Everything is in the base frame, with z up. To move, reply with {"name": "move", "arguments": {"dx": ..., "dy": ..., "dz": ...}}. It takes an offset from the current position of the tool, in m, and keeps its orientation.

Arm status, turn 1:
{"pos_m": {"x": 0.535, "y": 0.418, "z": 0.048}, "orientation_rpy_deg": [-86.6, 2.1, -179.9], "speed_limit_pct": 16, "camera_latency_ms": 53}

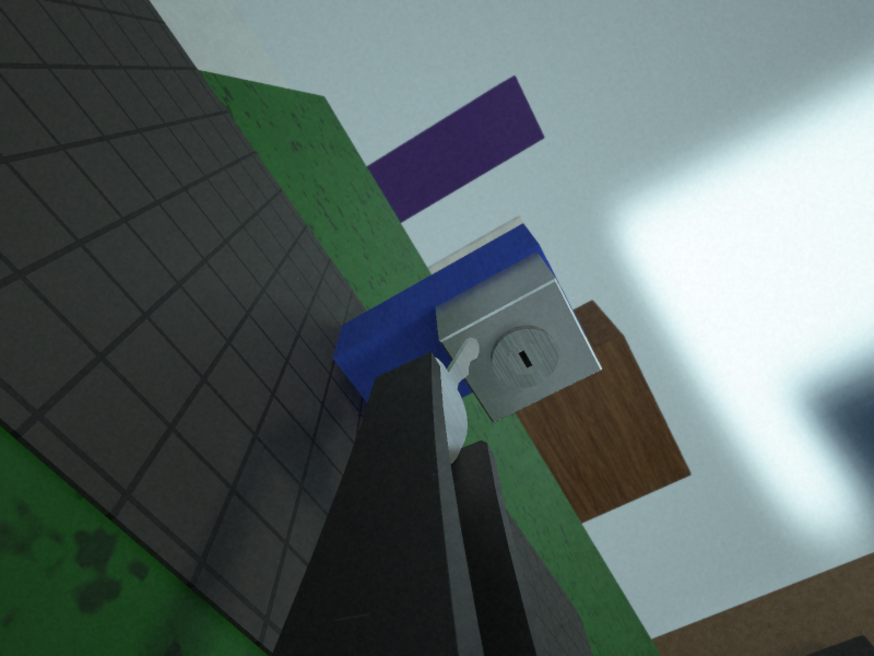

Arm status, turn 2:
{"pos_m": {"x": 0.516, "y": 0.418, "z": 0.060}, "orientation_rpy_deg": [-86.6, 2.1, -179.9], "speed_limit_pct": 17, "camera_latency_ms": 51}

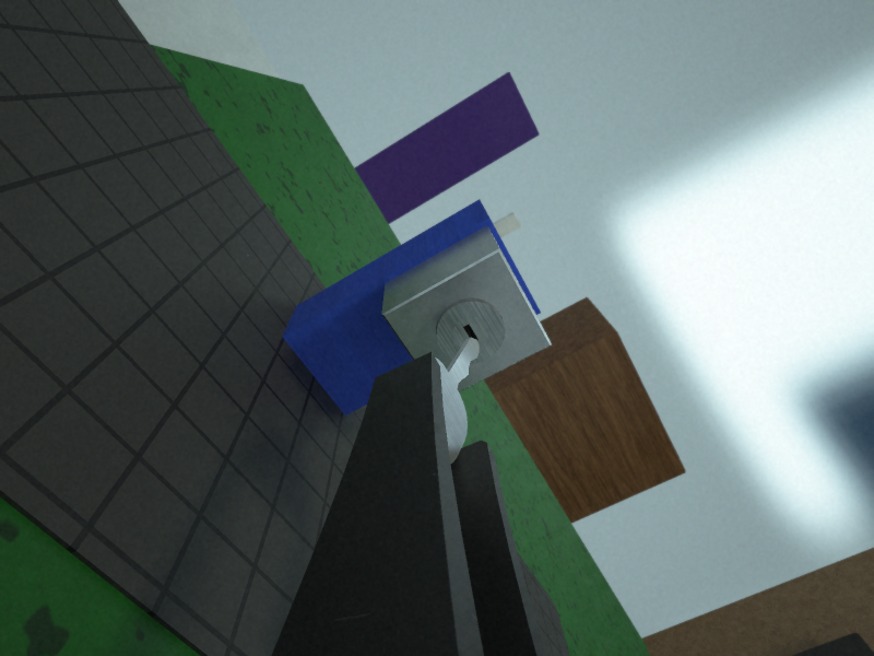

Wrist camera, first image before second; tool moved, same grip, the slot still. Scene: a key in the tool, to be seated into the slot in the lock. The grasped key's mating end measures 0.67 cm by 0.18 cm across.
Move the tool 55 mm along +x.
{"name": "move", "arguments": {"dx": 0.055, "dy": 0.000, "dz": 0.000}}
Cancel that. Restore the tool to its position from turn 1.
{"name": "move", "arguments": {"dx": 0.019, "dy": 0.000, "dz": -0.012}}
